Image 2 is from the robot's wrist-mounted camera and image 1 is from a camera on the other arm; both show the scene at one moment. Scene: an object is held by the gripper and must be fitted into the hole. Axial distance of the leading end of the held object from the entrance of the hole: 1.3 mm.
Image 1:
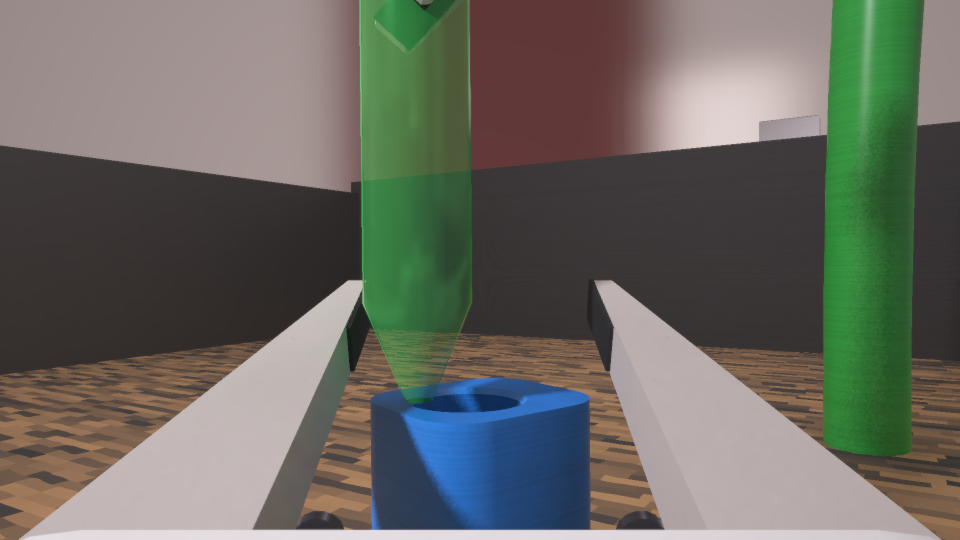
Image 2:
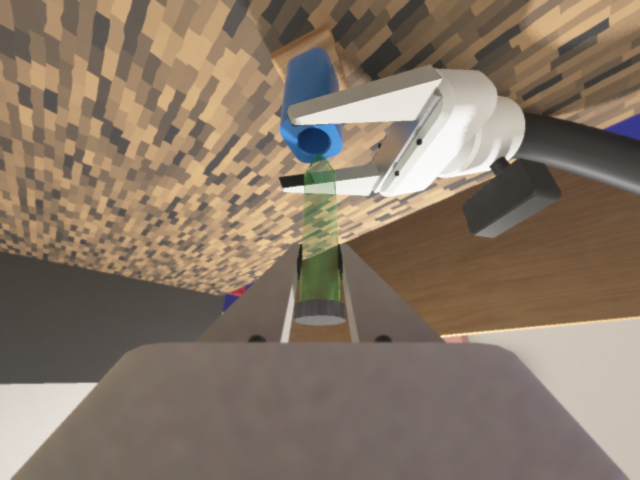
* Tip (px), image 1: (418, 400)
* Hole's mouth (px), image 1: (467, 398)
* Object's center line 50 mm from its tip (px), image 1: (416, 166)
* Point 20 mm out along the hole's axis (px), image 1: (466, 310)
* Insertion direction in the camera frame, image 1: [0.01, 1.00, 0.01]
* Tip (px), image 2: (320, 155)
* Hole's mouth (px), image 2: (313, 142)
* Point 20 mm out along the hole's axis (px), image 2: (313, 162)
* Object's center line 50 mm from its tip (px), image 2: (320, 207)
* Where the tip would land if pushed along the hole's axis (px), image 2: (320, 154)
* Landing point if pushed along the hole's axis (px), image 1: (419, 406)
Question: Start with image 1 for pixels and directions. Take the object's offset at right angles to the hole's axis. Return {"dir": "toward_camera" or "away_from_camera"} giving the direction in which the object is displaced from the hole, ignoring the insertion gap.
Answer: {"dir": "toward_camera"}
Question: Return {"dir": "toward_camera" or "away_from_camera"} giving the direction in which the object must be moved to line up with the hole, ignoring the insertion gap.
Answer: {"dir": "away_from_camera"}
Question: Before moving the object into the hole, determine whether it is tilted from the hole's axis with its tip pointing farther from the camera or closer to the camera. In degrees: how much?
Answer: 0.0 degrees
